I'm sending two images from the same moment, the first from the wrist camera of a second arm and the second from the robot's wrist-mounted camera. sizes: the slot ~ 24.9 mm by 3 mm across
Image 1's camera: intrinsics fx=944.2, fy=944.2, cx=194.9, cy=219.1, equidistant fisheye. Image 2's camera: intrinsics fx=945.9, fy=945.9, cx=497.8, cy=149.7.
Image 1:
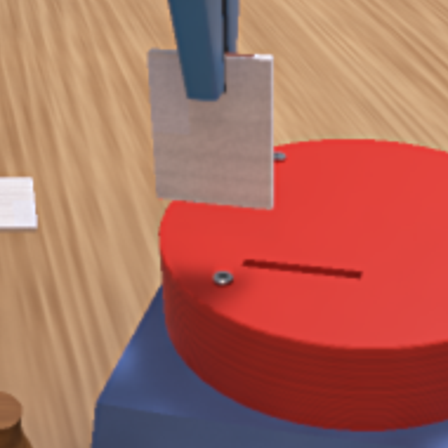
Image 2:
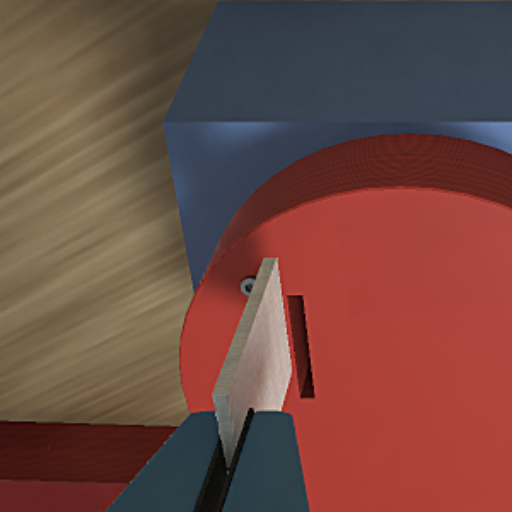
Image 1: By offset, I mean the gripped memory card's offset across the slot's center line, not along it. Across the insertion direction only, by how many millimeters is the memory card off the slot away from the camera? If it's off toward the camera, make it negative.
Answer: +4.5 mm
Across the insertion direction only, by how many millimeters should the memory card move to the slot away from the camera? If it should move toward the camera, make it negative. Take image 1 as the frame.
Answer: -4.5 mm
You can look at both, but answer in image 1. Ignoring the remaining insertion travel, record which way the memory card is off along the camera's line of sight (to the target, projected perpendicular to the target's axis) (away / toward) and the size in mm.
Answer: Away, 4.5 mm
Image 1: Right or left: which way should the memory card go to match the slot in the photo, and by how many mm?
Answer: Right, 17.6 mm
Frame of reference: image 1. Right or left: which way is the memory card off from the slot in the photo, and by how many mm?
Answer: Left, 17.6 mm
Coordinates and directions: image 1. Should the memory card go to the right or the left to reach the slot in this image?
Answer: The right
